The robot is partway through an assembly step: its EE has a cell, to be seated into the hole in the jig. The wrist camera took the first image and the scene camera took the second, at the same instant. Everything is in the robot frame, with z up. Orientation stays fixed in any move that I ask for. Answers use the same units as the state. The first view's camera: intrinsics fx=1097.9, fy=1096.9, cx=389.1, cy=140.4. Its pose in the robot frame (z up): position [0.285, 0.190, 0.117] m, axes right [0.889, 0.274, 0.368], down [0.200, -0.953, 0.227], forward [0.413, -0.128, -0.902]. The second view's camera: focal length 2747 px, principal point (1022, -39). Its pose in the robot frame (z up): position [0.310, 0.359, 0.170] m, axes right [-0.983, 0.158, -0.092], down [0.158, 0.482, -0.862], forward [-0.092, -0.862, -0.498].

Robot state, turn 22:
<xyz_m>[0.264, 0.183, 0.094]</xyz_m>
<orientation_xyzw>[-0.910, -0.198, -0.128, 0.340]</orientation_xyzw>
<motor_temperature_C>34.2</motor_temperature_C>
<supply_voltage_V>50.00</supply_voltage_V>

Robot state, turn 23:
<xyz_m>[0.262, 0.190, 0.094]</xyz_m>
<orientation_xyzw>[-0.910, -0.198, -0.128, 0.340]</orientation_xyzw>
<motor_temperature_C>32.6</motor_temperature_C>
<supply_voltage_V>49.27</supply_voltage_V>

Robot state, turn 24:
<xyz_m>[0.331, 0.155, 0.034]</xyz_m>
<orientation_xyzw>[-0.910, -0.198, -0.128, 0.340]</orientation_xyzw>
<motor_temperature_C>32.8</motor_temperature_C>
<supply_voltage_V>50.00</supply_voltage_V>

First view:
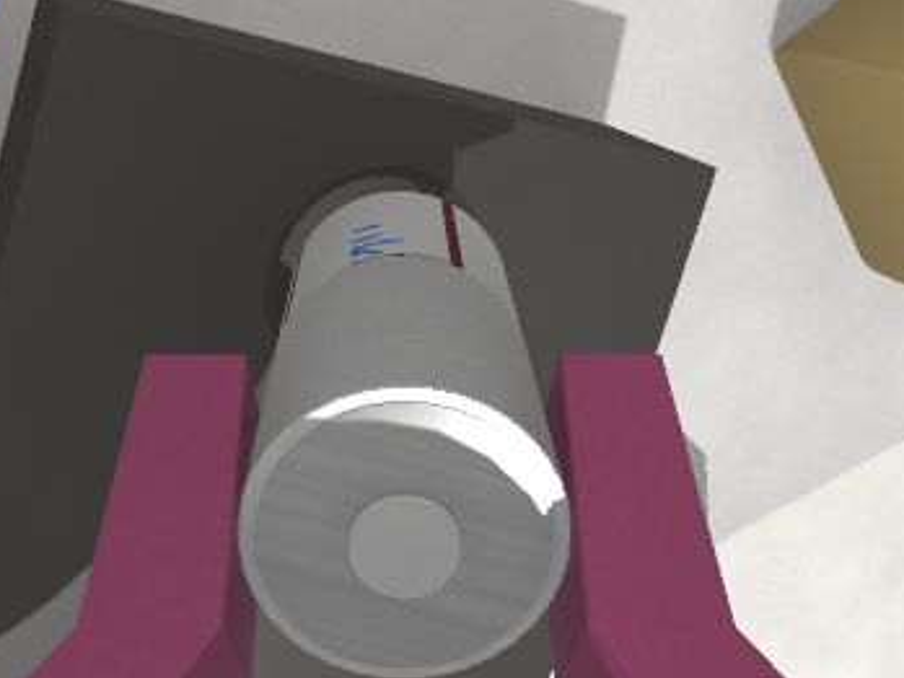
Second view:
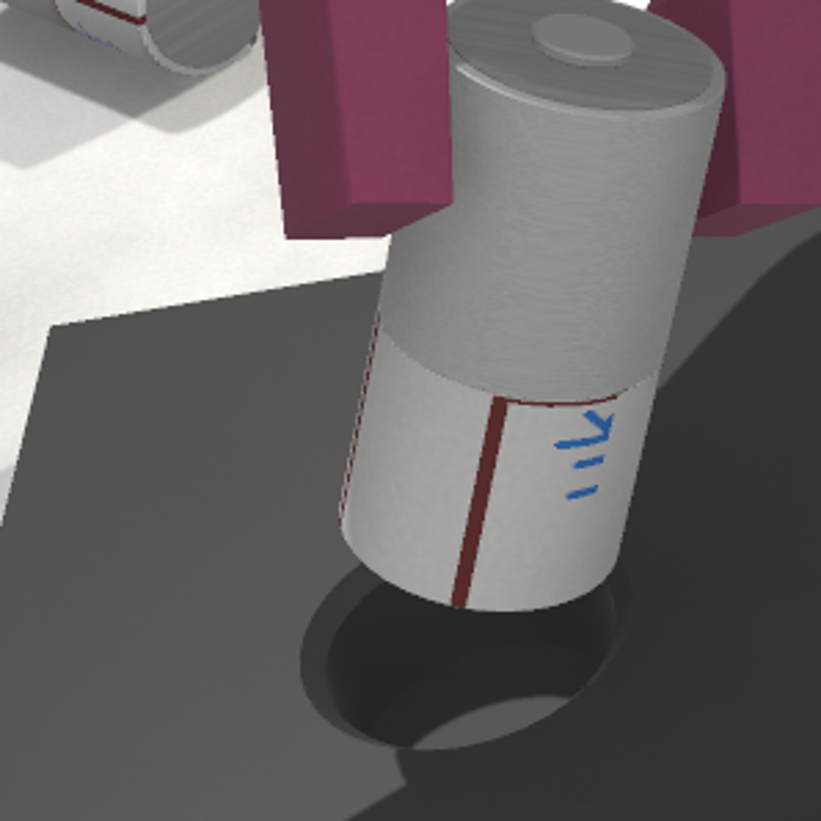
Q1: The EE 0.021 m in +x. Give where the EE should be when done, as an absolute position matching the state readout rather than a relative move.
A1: [0.352, 0.155, 0.034]
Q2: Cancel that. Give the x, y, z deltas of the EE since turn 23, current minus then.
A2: [0.069, -0.035, -0.060]
